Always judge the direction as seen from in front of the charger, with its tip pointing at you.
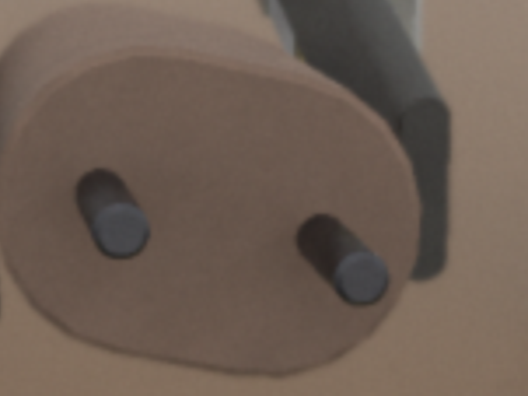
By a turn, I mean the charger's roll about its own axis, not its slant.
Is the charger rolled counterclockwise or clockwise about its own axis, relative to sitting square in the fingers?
Clockwise
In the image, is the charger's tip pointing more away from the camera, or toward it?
Toward
